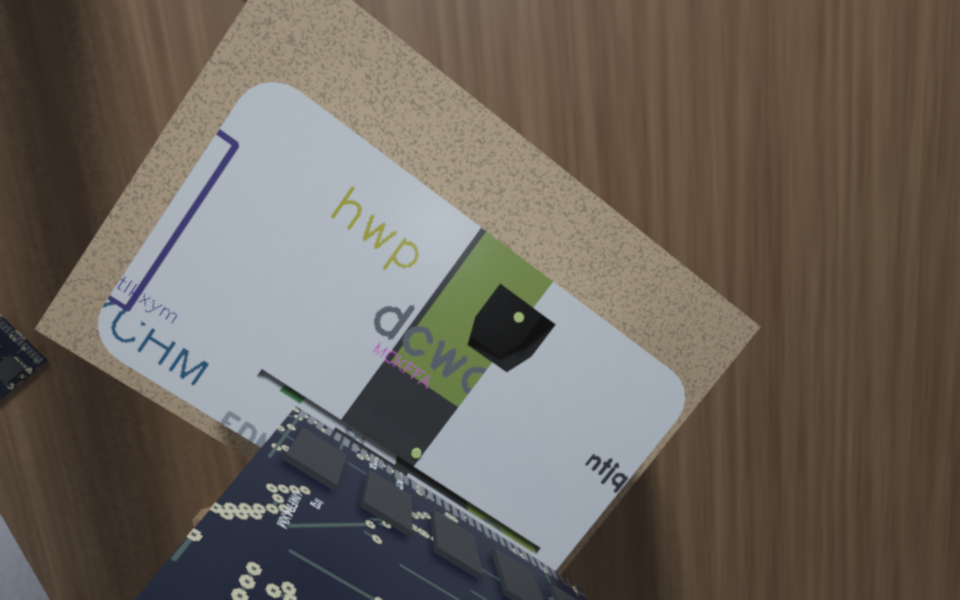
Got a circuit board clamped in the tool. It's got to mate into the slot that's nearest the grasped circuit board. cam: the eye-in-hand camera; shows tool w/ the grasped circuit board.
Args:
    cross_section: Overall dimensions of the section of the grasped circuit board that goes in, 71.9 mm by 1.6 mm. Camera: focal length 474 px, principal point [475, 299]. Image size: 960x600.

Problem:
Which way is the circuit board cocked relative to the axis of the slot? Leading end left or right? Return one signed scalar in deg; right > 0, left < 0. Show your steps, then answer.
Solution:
Leading end at [443, 503]
20 mm back along its center line: [452, 562]
If it were straight, that would be at [443, 574]
The difference has a component of 8.2 px right
At about 6.08 px/mm, that's 8.2 / 6.08 = 1.3 mm
Its back end leans asin(1.3 / 20) = 4° that way, so its leading end points left
=> -4
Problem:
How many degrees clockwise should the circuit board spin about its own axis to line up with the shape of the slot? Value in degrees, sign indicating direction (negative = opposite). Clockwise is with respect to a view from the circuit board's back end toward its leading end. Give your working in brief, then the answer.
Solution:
Across its leading end, its midline runs from [299, 413] to [572, 585]
Matched to the slot, that would run from [299, 413] to [572, 585]
So it's rolled about 0°
=> 0
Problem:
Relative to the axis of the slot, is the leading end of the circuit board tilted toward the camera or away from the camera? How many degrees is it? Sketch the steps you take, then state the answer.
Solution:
If it were straight, the circuit board would be seen about 32° from end-on
It's seen about 27° from end-on
Its back end leans 32 - 27 = 5° toward the camera, so its leading end points away from the camera
=> Away, 5 degrees
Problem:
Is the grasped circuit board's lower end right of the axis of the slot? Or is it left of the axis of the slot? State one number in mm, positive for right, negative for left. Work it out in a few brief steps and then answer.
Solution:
Leading end at [443, 503], slot at [406, 466]
Gap along the axis ≈ 5.0 mm
Pushed straight in, it lands at [443, 490]
Its miss has a component of 38.6 px right
Scale that way ≈ 4.67 px/mm
Offset = 38.6 / 4.67 = 8.3 mm
=> 8.3
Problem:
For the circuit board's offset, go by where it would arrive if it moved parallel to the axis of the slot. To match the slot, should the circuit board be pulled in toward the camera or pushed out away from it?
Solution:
Pulled in
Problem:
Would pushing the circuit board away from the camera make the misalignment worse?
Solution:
Yes
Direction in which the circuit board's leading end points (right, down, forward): [-0.14, -0.06, 0.99]
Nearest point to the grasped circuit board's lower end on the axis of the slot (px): [404, 478]
